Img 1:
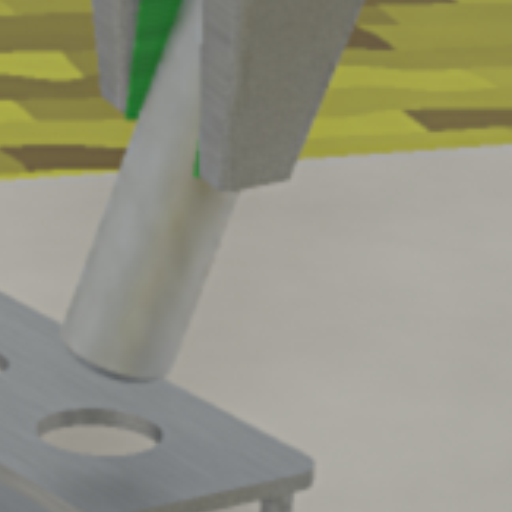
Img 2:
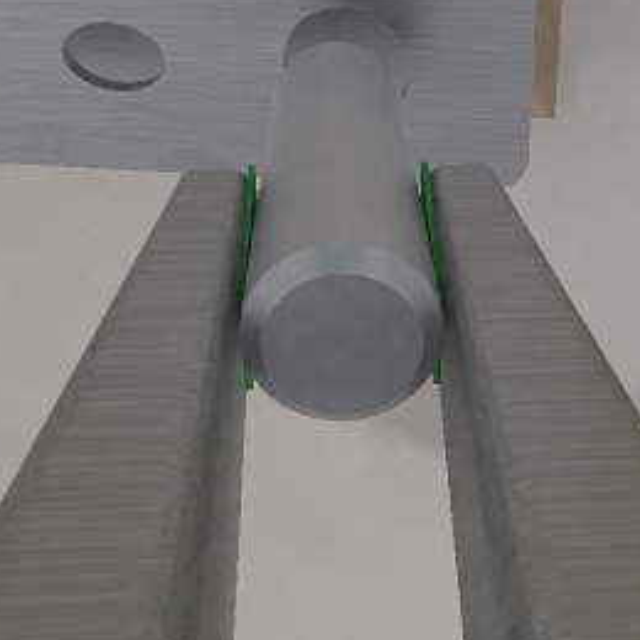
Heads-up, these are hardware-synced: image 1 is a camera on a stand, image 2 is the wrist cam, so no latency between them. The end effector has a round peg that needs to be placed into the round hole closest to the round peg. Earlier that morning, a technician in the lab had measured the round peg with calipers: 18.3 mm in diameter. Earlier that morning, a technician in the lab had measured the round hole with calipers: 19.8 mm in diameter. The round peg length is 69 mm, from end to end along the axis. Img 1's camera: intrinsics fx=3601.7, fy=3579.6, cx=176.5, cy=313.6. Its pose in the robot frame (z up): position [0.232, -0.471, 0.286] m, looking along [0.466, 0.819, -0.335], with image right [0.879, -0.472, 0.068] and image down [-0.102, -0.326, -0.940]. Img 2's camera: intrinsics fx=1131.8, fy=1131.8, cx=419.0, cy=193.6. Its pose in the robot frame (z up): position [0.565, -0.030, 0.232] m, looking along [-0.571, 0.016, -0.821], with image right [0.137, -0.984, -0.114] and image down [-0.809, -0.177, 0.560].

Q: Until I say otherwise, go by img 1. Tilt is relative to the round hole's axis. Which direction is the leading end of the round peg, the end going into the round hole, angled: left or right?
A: left
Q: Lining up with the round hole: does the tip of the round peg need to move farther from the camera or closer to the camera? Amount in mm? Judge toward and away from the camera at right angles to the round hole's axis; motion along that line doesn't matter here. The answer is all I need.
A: 0 mm
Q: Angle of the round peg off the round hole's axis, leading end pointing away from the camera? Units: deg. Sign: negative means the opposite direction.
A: 1.9
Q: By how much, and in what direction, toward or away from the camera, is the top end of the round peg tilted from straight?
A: 1.9° toward the camera
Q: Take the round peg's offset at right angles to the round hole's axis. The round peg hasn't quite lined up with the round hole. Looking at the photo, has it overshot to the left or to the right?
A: It has overshot to the right.
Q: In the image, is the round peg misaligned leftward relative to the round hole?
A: No
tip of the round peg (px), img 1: (112, 361)
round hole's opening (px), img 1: (99, 431)
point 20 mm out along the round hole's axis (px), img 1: (107, 311)
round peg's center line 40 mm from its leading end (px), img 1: (198, 130)
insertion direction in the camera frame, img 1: [-0.07, 0.94, 0.33]
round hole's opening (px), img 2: (346, 67)
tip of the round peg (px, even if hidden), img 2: (337, 99)
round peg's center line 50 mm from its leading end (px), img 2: (340, 251)
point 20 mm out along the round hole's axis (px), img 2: (321, 134)
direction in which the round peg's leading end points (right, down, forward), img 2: [-0.07, -0.39, 0.92]
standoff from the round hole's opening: 12 mm
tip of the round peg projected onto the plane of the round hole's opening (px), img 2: (350, 61)
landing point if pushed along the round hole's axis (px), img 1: (107, 432)
